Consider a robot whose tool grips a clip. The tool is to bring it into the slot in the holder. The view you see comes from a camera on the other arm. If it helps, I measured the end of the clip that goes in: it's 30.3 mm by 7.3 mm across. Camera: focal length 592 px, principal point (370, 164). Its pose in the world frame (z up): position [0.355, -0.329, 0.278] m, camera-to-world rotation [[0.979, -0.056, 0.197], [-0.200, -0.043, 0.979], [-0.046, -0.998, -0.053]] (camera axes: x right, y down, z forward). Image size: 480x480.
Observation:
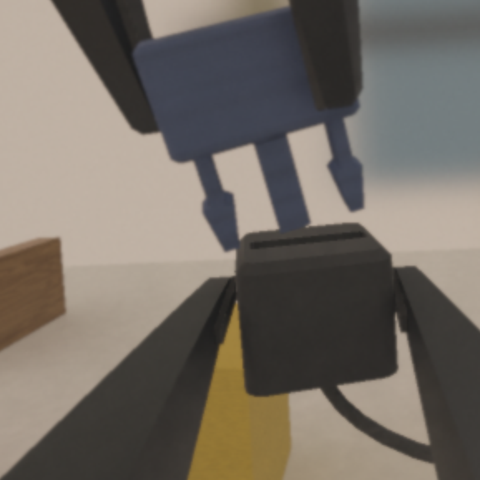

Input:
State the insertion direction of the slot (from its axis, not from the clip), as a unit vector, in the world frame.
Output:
[0.02, 0.05, -1.00]
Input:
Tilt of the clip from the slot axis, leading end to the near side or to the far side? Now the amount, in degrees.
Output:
far side, 14°
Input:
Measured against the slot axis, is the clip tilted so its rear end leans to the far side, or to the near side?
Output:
near side
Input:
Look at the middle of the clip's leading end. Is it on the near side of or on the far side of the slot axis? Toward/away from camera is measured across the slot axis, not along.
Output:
near side
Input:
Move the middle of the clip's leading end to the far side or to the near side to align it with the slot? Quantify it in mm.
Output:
far side, 44 mm
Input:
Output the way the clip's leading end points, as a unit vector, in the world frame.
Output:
[0.22, 0.28, -0.93]
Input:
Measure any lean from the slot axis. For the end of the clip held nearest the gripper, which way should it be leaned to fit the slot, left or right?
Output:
right
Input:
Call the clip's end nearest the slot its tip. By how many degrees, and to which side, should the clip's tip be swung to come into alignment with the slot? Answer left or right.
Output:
10 degrees, left
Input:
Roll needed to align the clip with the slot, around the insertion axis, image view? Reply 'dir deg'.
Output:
cw 2
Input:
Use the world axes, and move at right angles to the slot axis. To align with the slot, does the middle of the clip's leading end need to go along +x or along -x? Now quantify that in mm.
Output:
+x, 6 mm
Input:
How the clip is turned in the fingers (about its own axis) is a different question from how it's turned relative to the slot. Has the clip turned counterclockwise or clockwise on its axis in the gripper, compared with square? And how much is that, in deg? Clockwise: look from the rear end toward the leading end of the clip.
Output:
counterclockwise, 28°
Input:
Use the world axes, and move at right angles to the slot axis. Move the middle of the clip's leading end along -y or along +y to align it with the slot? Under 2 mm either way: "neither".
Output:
+y
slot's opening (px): (308, 239)
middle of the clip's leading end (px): (293, 222)
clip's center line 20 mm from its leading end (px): (265, 125)
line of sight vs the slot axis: 77°
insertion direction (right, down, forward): [0.06, 0.99, 0.11]
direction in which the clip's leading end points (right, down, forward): [0.20, 0.91, 0.37]
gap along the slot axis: 14 mm
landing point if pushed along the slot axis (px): (298, 292)
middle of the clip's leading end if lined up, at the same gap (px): (305, 189)
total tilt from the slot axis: 18°
